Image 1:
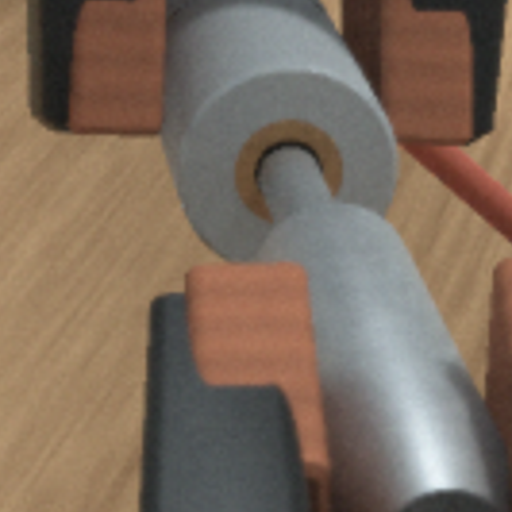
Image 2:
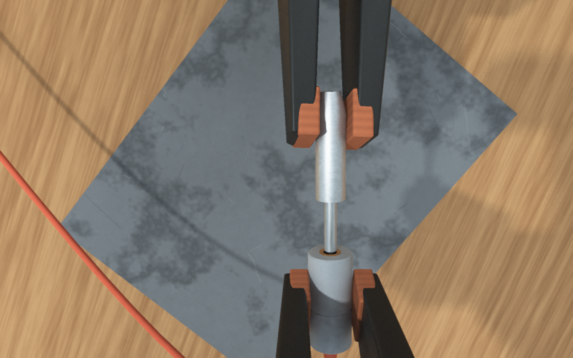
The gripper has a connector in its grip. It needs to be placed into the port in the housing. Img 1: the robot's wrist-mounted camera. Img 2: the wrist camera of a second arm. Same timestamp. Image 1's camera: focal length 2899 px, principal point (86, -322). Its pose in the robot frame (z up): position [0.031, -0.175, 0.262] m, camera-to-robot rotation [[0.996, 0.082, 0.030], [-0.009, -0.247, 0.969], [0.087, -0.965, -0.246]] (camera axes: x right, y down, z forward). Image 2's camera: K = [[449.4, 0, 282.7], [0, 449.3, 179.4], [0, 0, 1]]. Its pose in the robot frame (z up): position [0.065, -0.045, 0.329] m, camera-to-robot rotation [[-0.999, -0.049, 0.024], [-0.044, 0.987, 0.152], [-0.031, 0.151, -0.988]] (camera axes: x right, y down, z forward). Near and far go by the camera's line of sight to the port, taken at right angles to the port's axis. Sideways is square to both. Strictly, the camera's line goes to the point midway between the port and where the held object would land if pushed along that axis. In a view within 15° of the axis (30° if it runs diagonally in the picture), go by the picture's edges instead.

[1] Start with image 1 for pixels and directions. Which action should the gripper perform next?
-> It's lined up and straight, so guide it straight in.
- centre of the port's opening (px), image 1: (288, 172)
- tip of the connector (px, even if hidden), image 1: (287, 173)
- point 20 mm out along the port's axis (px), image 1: (340, 290)
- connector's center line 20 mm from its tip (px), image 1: (337, 292)
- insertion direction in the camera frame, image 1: [-0.08, -0.18, 0.98]
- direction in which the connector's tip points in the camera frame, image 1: [-0.08, -0.18, 0.98]
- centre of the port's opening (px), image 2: (330, 252)
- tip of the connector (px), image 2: (330, 251)
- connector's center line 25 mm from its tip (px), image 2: (330, 177)
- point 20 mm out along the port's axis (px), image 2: (330, 193)
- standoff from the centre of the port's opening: 0.2 mm
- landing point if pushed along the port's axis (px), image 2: (330, 252)
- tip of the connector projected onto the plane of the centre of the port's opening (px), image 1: (287, 172)
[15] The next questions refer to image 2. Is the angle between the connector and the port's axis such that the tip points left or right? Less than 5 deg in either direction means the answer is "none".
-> none
